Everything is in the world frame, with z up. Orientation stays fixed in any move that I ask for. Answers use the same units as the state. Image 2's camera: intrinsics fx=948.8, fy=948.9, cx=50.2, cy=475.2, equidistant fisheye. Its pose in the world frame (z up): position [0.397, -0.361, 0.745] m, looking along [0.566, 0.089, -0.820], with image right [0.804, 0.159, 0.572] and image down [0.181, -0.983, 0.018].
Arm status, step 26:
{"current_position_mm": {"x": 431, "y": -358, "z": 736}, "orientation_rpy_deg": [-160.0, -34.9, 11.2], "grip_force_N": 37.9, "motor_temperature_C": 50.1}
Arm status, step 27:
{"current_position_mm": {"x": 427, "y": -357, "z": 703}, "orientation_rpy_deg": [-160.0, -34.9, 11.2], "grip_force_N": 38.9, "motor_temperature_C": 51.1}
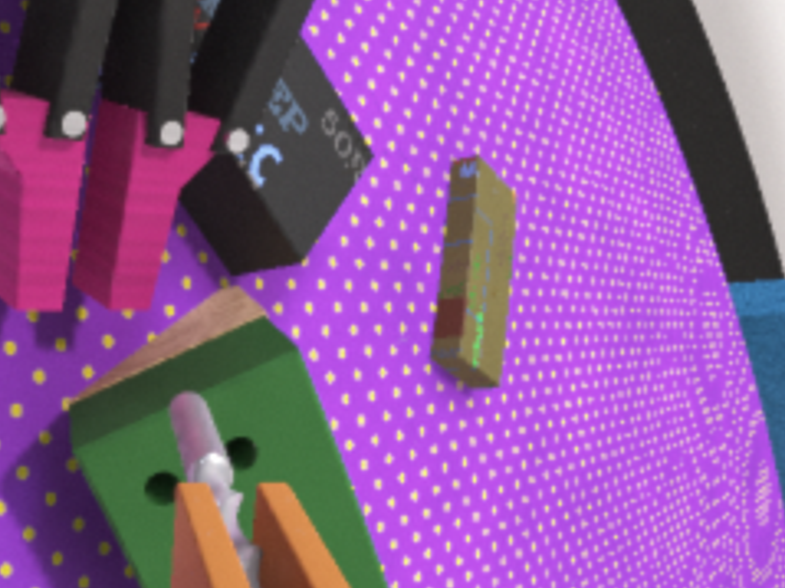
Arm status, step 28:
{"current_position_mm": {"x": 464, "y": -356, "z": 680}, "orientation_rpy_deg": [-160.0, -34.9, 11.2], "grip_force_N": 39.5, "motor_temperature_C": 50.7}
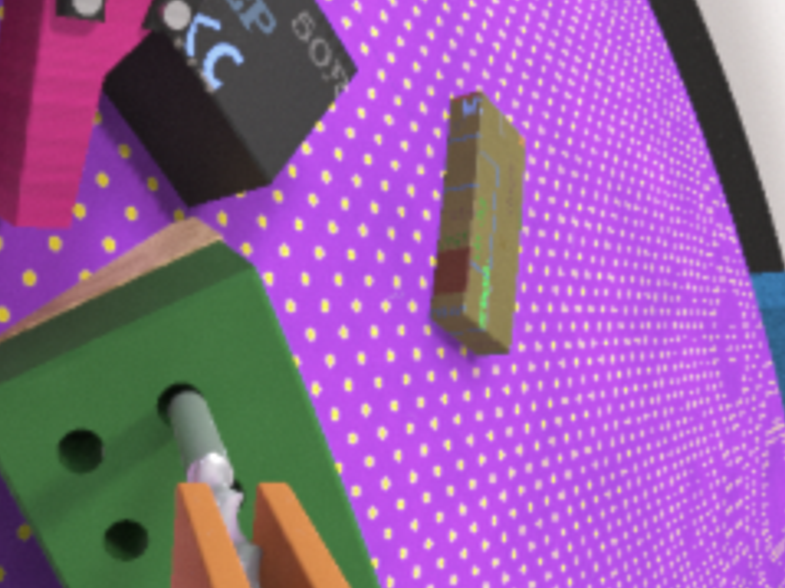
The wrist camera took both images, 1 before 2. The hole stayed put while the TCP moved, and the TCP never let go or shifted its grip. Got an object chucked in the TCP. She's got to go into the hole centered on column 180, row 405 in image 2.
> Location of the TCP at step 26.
{"x": 431, "y": -358, "z": 736}
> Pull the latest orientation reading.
[-160.0, -34.9, 11.2]
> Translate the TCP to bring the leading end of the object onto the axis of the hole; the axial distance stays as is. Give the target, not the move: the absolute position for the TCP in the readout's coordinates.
{"x": 463, "y": -356, "z": 680}
